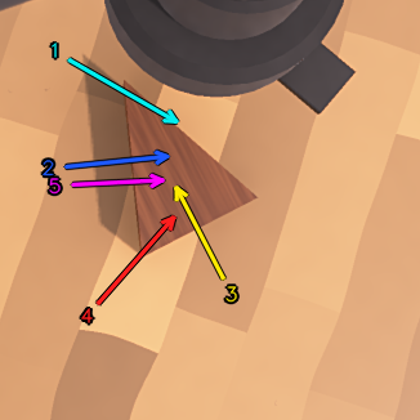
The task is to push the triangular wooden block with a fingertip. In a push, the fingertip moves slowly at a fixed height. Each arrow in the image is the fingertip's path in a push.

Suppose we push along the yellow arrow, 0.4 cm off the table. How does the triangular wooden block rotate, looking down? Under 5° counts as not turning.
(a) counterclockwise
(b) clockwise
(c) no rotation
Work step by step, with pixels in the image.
The push goes from [223, 278] to [176, 188].
In the image, it goes mostly up.
The center of mass is at [172, 179].
The push's line passes through the center of mass.
Pushing up, through the center of mass, slides it with almost no turn.
Answer: c
